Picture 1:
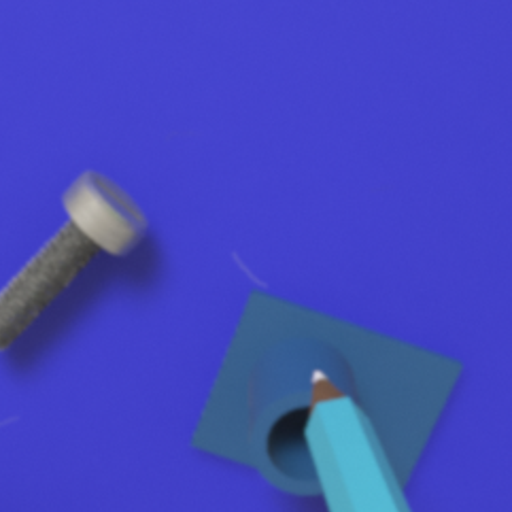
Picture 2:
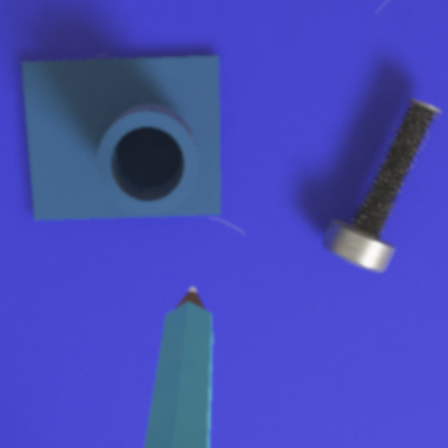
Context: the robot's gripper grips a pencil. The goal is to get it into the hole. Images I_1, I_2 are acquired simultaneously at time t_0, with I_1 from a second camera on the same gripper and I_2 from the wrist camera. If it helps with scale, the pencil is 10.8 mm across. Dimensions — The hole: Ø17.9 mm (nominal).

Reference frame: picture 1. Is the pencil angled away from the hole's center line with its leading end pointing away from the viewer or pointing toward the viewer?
Away
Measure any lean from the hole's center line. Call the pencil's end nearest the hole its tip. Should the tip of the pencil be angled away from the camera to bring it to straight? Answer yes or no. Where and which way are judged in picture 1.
no
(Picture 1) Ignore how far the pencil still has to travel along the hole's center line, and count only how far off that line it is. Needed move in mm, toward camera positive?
-27 mm
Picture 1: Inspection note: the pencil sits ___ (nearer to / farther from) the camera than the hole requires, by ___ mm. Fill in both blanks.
Nearer to, 27 mm
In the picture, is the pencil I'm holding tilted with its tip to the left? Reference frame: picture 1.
Yes
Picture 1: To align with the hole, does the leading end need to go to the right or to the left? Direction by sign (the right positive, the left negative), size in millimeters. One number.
-4
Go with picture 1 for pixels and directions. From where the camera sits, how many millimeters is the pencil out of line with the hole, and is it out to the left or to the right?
4 mm, to the right
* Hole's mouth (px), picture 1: x=308, y=444
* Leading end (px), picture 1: x=317, y=374
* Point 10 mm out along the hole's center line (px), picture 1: x=311, y=466
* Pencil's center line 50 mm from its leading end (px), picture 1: x=364, y=497
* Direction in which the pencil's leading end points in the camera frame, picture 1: [-0.04, -0.32, 0.95]
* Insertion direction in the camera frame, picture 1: [0.04, -0.37, 0.93]
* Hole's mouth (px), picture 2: x=147, y=164
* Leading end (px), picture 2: x=192, y=289
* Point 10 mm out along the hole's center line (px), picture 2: x=146, y=169
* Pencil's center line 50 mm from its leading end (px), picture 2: x=184, y=377
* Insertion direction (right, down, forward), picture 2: [0.00, -0.35, 0.94]
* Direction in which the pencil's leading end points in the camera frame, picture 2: [0.05, -0.42, 0.91]
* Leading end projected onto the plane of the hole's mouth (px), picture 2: x=190, y=265
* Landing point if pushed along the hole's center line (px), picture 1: x=309, y=325
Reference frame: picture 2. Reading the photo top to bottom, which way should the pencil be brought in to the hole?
Toward the top
